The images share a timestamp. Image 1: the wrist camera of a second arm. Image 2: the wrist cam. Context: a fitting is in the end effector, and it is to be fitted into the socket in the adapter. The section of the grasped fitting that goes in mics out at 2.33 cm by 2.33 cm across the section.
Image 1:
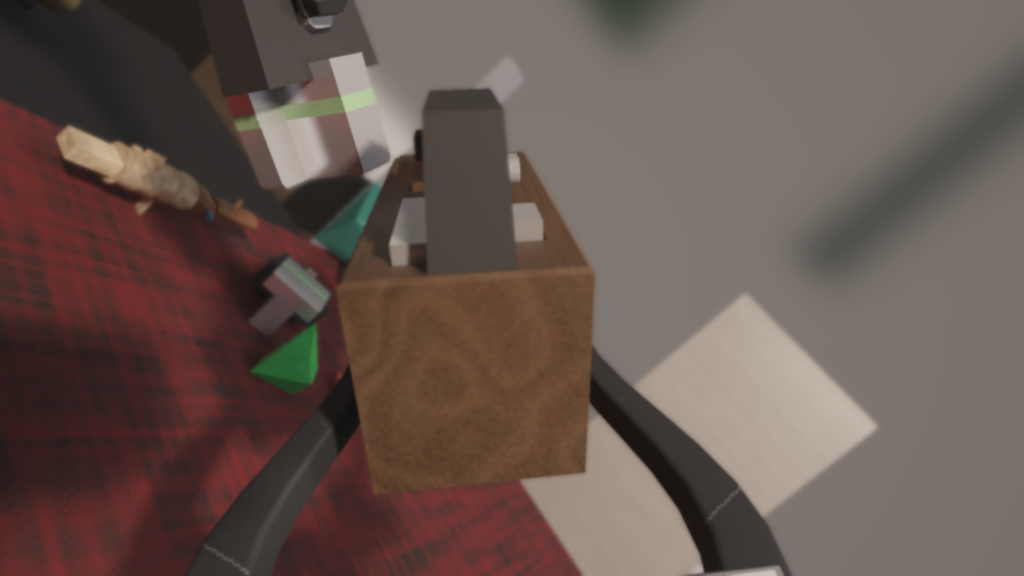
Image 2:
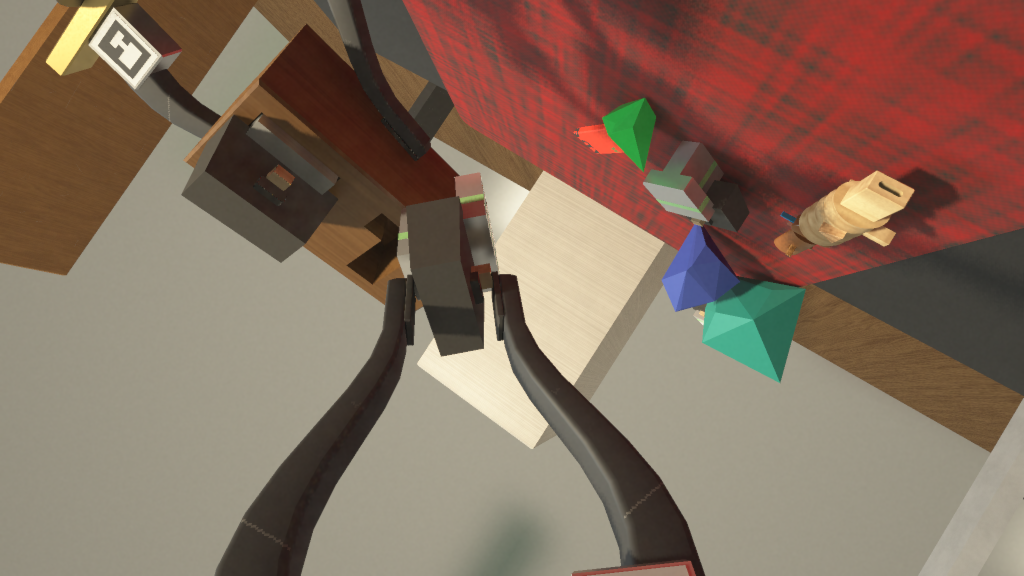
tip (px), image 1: (338, 171)
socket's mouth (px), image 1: (464, 174)
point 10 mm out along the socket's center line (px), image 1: (461, 130)
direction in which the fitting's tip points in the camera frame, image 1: [0.18, 0.88, 0.43]
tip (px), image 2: (446, 214)
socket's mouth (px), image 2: (385, 257)
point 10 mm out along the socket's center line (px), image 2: (378, 280)
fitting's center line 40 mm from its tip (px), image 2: (449, 309)
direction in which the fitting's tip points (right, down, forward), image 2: [-0.12, -0.63, 0.77]
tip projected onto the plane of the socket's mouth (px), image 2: (447, 209)
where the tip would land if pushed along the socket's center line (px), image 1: (340, 182)
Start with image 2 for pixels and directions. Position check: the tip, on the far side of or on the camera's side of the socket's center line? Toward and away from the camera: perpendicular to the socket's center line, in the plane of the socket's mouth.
camera's side
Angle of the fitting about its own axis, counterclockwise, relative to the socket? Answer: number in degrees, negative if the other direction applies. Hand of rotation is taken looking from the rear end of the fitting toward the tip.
-30.5
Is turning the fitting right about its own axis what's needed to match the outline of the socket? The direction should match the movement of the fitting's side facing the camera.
no
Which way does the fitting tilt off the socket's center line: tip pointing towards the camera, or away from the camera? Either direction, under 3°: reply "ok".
away
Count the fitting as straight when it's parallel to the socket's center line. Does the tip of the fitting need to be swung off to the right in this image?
Yes.
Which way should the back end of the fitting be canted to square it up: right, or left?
It should be canted left.
